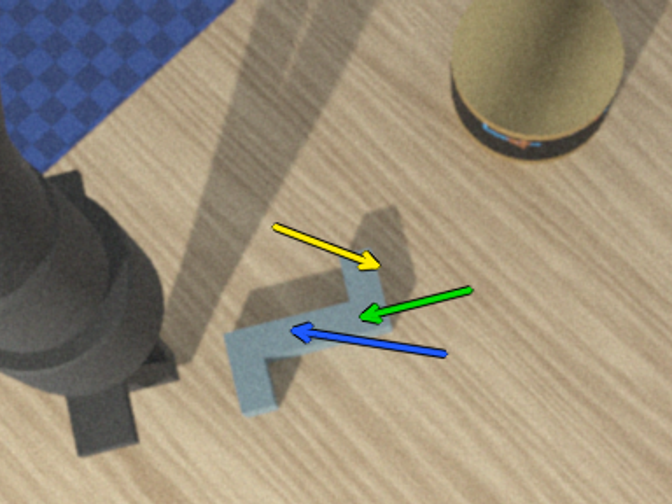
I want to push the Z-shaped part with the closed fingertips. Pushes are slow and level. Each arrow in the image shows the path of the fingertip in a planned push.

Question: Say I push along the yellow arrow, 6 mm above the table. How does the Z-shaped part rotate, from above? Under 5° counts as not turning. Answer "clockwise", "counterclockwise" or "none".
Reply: clockwise
